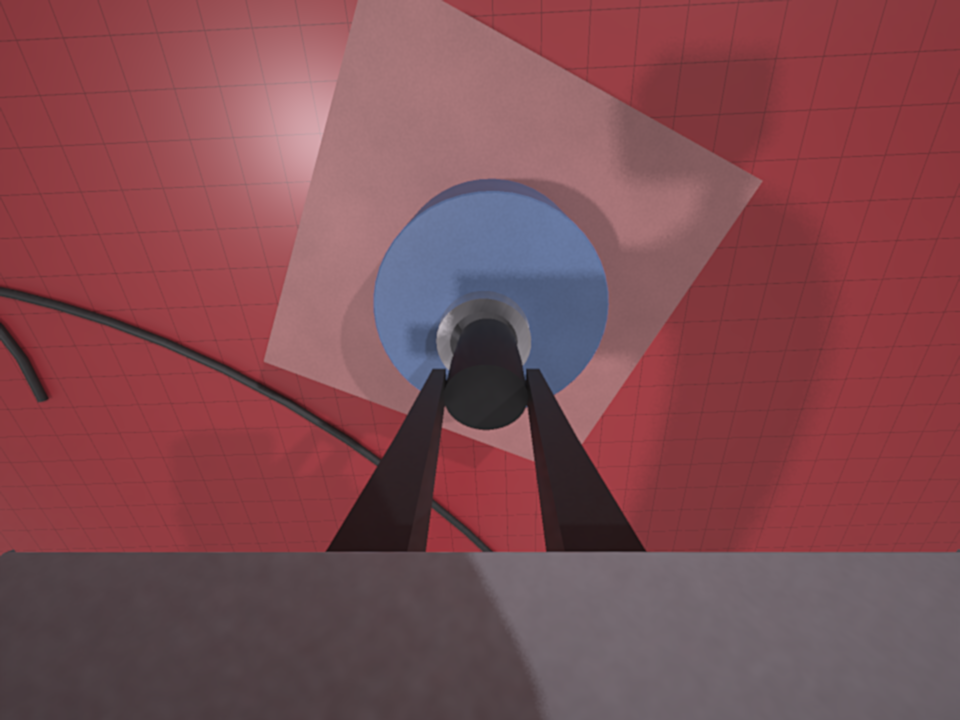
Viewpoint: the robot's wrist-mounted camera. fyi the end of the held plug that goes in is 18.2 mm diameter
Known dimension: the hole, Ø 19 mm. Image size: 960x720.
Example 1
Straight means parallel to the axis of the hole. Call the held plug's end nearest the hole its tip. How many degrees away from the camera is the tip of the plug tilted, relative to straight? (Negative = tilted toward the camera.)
-8°
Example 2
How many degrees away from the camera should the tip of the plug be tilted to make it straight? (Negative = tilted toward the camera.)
8°
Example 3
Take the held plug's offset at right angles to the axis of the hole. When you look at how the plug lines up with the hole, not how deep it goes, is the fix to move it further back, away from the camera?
Yes
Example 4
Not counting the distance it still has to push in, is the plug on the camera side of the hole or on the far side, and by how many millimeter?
On the camera side, 1.6 mm.
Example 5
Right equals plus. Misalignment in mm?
0.9 mm
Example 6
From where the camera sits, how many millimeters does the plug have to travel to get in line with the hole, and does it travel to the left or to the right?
0.9 mm, to the left
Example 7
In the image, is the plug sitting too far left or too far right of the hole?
Right
